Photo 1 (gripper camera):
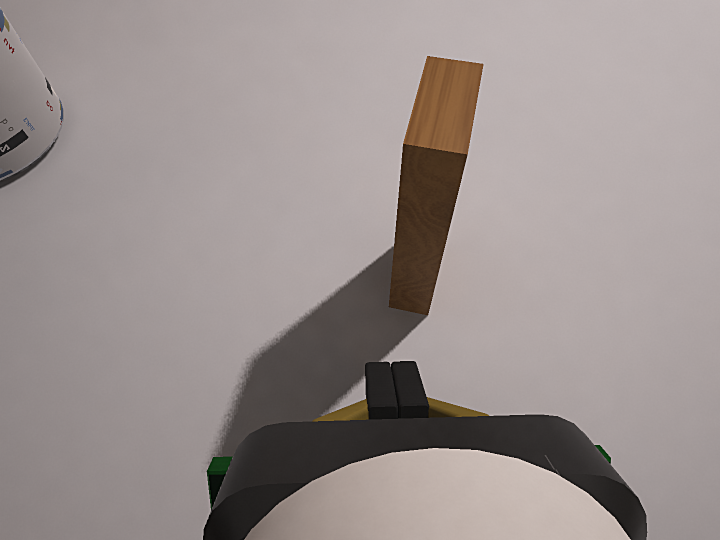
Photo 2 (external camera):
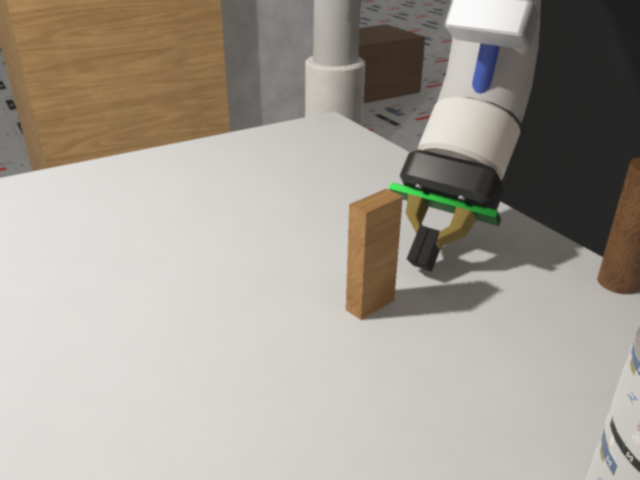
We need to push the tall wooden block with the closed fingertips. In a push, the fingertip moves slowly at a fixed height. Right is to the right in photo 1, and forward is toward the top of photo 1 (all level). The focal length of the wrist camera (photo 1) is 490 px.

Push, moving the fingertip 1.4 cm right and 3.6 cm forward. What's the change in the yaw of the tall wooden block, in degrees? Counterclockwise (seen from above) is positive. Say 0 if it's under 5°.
16

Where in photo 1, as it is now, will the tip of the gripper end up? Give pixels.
(426, 292)

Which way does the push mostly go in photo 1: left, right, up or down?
up

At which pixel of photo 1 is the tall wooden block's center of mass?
(427, 207)

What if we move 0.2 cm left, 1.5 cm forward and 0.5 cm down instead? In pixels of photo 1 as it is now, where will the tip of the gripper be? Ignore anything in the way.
(382, 351)

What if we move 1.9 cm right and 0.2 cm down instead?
(448, 390)
